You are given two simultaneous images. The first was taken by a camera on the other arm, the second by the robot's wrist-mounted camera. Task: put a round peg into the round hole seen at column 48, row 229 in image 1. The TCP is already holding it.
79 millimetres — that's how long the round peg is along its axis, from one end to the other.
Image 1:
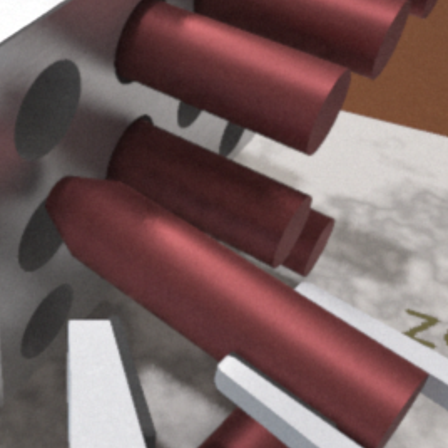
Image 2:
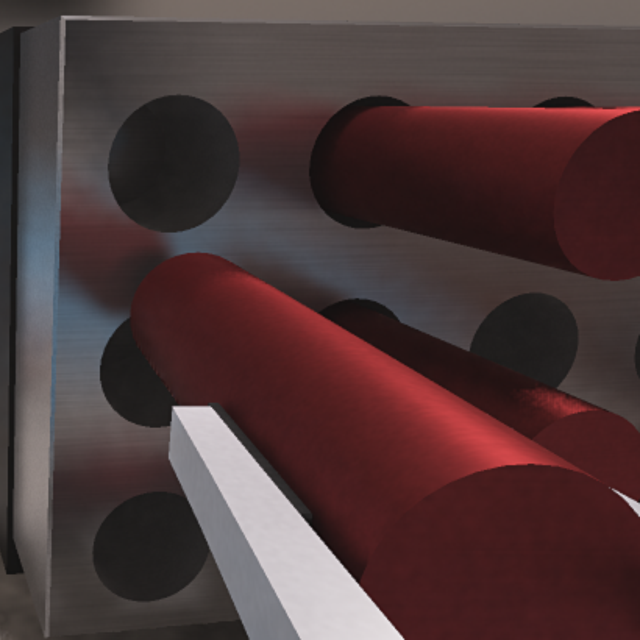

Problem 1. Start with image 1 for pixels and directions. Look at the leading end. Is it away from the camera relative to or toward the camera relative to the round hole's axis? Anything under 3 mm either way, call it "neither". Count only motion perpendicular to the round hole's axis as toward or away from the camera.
Toward
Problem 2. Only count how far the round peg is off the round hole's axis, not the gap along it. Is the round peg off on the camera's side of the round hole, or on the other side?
the camera's side
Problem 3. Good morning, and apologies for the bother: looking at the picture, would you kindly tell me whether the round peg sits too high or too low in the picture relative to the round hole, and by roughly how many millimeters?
Too high, by 8.4 mm
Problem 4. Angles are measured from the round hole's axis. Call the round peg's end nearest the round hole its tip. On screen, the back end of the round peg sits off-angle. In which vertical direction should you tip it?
Up
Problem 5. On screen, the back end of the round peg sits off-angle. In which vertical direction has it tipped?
Down
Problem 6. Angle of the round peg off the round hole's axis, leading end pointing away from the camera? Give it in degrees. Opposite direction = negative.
5
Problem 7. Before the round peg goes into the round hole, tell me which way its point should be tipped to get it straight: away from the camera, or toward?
Toward
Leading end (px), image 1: (60, 195)
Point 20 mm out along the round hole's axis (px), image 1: (117, 269)
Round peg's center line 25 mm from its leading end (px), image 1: (147, 253)
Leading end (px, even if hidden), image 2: (173, 296)
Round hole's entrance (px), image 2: (162, 367)
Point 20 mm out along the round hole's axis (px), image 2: (211, 412)
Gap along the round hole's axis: 3.9 mm
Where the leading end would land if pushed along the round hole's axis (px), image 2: (164, 290)
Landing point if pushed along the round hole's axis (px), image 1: (47, 187)
